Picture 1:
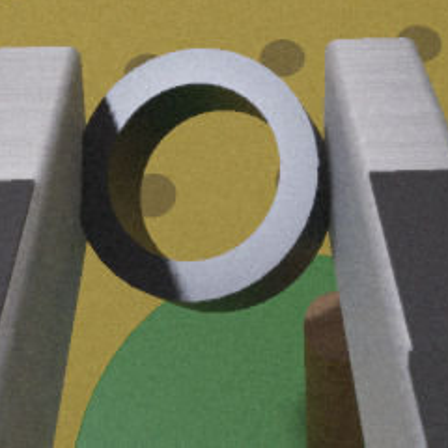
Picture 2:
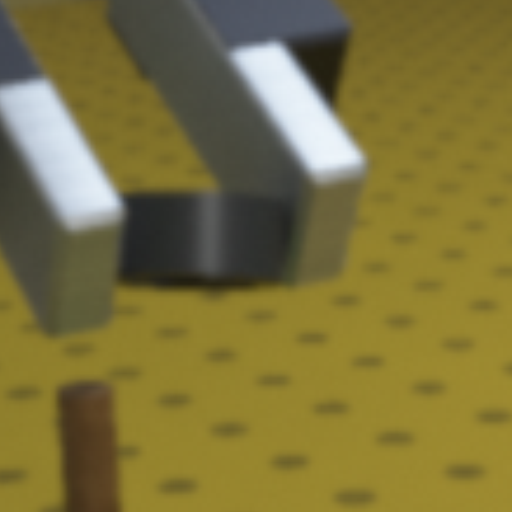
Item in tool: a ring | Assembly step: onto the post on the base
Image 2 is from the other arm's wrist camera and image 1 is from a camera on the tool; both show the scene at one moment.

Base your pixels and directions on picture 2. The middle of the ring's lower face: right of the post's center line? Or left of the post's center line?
Right
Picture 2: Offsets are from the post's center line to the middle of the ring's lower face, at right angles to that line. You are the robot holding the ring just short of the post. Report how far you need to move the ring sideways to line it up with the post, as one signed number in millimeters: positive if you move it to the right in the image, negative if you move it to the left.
-15 mm
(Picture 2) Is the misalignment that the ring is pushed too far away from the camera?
No
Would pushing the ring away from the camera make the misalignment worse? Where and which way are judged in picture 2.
No
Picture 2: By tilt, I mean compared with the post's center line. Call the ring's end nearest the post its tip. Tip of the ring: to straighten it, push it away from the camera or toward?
Away
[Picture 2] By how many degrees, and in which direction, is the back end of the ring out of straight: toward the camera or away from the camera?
19°, away from the camera
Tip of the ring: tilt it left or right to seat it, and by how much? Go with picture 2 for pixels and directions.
Right by 4°
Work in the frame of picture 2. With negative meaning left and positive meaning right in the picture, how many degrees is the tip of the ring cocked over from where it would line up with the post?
-4°
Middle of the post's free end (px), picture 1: [339, 325]
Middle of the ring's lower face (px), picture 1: [219, 191]
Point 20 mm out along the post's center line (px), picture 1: [341, 247]
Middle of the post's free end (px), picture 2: [85, 388]
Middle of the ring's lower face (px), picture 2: [189, 283]
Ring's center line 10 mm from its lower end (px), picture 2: [190, 210]
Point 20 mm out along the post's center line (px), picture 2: [76, 248]
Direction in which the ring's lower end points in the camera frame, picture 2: [-0.02, 1.00, -0.04]
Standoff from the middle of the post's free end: 15 mm
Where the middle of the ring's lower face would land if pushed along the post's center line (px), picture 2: [194, 391]
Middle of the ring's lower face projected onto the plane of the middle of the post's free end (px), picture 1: [227, 252]
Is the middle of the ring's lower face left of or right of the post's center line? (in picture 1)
Left
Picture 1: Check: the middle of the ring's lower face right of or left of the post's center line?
Left
